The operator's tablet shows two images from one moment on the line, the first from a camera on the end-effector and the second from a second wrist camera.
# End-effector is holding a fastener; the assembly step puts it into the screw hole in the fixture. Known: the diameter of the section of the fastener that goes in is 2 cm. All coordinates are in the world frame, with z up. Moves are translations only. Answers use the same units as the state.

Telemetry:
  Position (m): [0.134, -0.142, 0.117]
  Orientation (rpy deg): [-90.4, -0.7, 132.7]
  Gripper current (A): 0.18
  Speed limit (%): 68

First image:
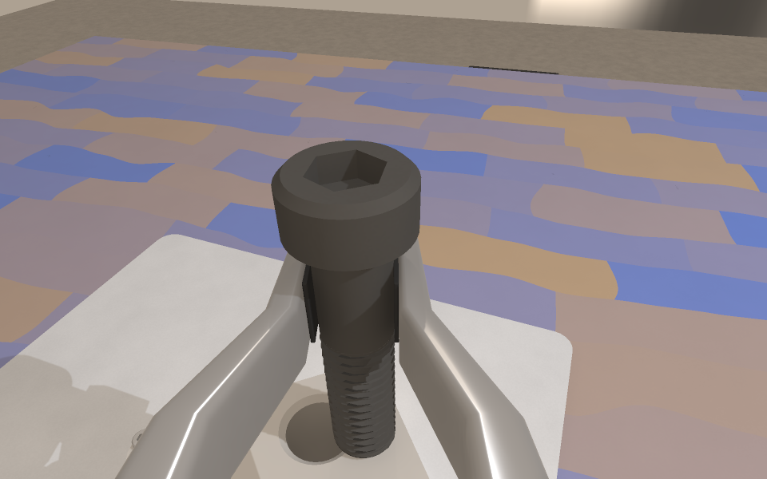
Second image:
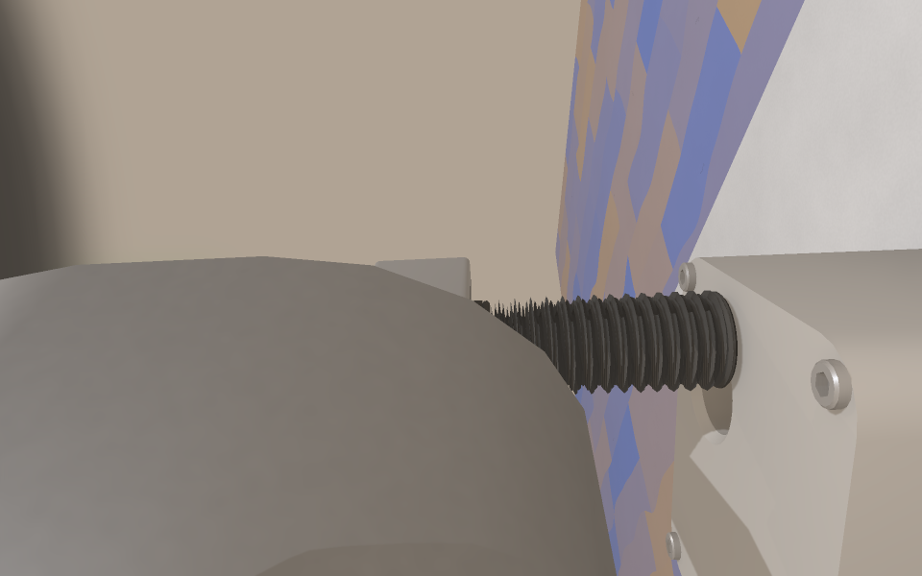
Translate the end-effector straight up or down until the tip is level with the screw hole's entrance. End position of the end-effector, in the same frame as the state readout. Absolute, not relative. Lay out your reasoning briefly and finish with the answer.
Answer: Now at [0.134, -0.142, 0.117]
Move by [0.000, 0.000, -0.001]
x: 0.134 + 0.000 = 0.134
y: -0.142 + 0.000 = -0.142
z: 0.117 - 0.001 = 0.116
=> [0.134, -0.142, 0.116]

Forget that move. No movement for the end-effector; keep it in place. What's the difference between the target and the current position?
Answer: [0.000, 0.000, 0.000]
